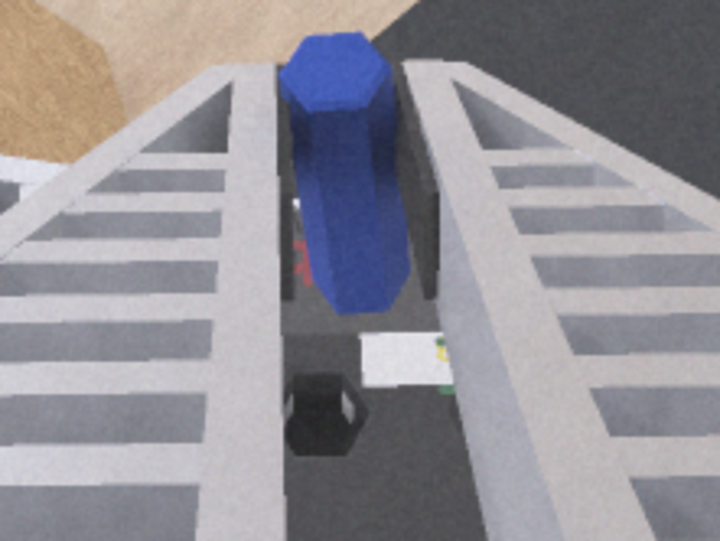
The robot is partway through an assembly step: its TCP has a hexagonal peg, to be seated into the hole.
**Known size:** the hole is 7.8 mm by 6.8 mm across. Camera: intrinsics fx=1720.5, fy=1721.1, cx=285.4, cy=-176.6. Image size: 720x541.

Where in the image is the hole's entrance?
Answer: (319, 411)

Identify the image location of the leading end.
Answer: (361, 278)

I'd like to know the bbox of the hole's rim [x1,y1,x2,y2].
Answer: [272, 369, 367, 453]

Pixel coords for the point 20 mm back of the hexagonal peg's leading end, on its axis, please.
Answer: (339, 107)

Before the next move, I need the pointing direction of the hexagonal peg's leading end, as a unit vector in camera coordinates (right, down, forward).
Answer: [0.10, 0.74, 0.67]

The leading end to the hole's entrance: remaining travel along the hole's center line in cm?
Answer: 1.22 cm

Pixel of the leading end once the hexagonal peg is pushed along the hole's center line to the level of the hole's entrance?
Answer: (357, 360)

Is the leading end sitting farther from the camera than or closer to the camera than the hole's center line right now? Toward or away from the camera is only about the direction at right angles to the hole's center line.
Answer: farther

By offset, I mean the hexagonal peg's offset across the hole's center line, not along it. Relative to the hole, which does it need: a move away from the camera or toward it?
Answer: toward

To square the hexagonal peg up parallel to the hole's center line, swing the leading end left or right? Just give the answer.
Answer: left

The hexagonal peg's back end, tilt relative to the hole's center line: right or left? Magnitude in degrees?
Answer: left, 6°
